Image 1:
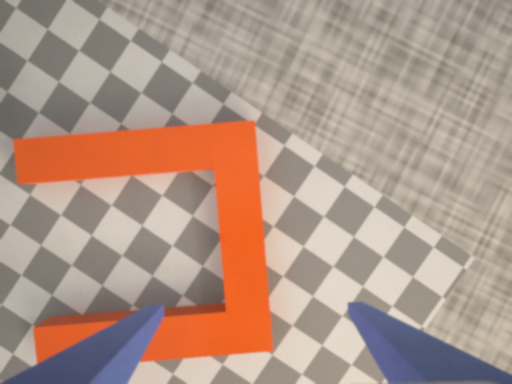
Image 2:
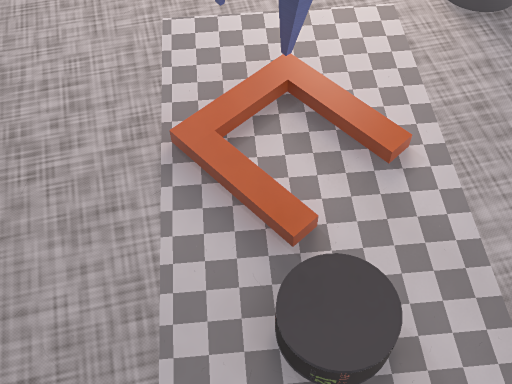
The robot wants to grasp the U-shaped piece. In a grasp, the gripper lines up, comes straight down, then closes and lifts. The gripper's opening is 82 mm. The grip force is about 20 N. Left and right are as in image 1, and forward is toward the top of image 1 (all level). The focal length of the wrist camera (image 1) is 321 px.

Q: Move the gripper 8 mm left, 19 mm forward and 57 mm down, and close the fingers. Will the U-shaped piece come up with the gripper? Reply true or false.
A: false

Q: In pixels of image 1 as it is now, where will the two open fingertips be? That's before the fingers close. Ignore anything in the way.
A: (177, 243) and (308, 241)

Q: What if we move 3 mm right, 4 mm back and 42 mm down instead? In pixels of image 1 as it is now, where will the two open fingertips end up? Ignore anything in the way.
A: (189, 287) and (331, 284)

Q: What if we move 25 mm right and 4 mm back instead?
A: (219, 319) and (402, 316)

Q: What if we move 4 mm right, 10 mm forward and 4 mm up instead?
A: (170, 291) and (358, 288)

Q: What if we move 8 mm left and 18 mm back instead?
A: (146, 349) and (328, 346)
